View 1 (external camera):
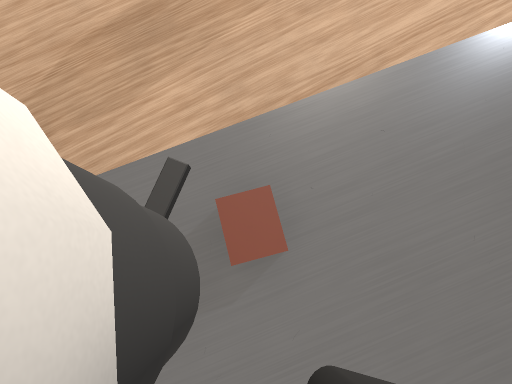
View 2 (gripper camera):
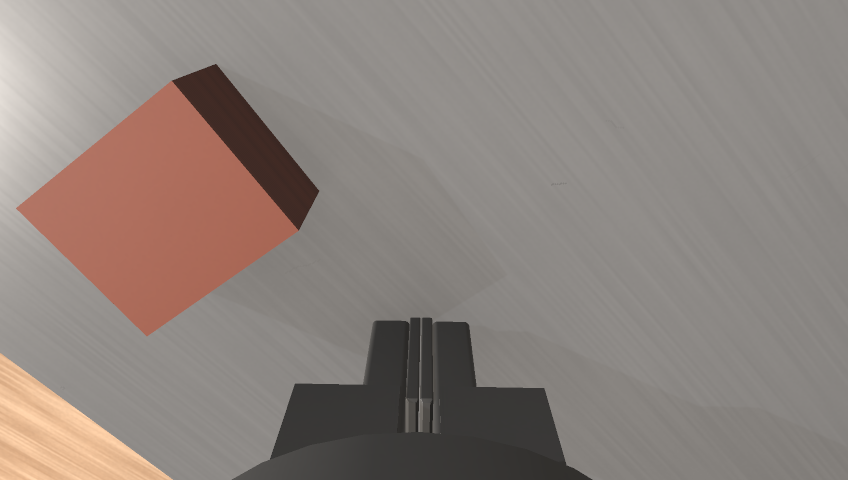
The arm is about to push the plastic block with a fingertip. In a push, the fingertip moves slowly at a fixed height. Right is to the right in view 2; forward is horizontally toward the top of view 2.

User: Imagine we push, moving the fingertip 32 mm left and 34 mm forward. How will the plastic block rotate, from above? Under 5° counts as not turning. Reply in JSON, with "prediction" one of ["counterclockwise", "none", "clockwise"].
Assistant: {"prediction": "counterclockwise"}
